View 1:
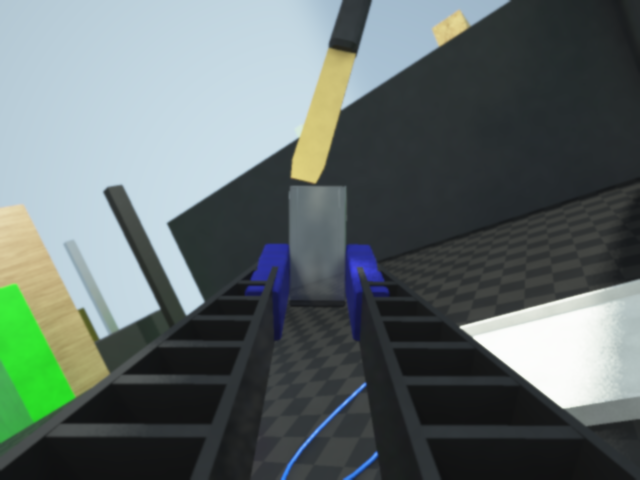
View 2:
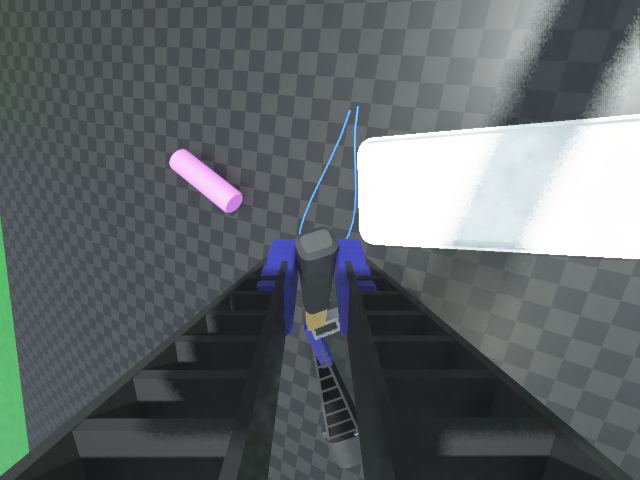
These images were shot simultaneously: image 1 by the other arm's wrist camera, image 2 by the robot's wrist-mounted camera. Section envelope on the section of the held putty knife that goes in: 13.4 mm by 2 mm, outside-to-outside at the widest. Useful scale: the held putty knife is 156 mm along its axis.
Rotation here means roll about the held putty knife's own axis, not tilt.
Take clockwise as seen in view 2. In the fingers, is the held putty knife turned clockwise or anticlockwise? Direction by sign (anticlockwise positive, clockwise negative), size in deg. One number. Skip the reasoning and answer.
19
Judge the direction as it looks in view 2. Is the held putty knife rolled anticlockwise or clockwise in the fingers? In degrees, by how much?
19° anticlockwise
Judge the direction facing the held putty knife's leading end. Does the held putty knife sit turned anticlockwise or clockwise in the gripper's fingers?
Clockwise
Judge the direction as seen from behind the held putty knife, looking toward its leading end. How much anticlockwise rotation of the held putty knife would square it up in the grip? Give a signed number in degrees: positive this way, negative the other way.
-19
